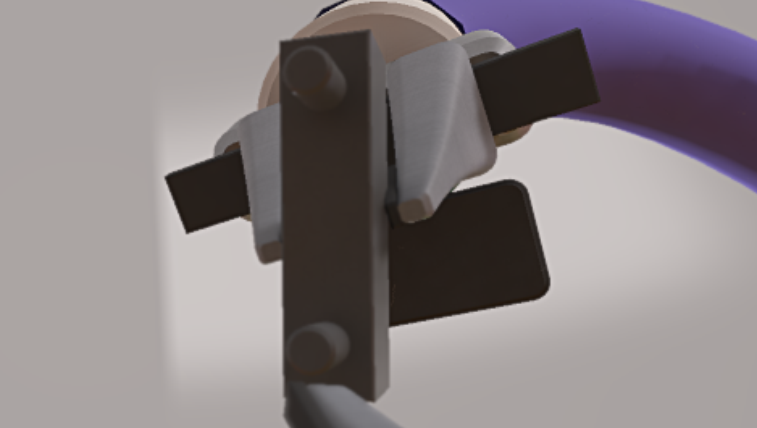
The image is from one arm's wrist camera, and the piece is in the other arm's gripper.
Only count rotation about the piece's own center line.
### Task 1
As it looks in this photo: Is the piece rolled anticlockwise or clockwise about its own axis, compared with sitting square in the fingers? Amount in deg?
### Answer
clockwise, 15°
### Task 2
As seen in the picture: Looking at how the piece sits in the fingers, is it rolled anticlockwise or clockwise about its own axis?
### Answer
clockwise
